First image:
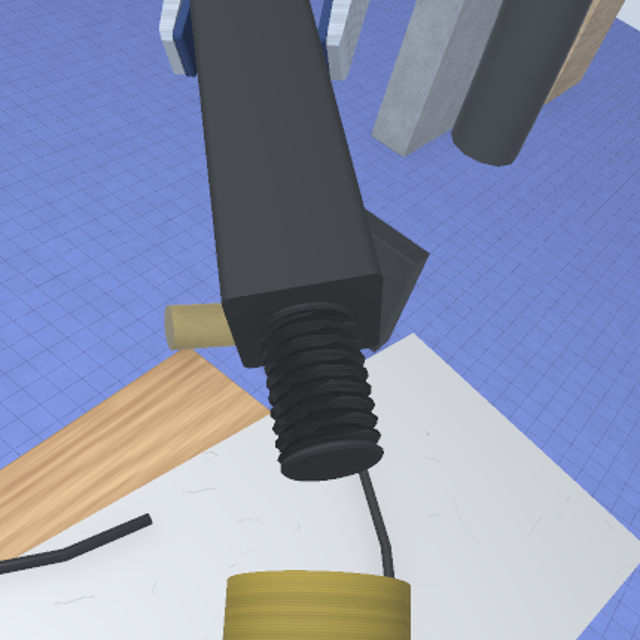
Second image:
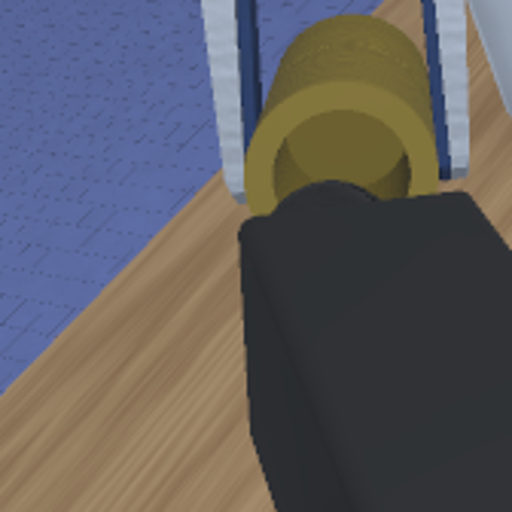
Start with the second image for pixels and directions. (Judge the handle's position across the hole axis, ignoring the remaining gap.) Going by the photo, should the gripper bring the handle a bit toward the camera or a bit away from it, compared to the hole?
A bit toward the camera, 3 mm.

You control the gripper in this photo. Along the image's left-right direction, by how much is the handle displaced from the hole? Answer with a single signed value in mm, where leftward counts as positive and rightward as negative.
+1 mm

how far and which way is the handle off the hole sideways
1 mm left

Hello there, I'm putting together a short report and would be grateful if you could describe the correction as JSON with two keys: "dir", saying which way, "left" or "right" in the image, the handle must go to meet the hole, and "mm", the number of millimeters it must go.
{"dir": "right", "mm": 1}

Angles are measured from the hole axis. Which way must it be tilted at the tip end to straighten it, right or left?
right

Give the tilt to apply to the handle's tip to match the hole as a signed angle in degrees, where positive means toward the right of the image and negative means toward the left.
+11°

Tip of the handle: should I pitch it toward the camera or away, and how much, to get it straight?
Toward, 2°

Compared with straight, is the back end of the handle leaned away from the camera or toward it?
Toward the camera

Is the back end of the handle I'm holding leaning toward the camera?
Yes.
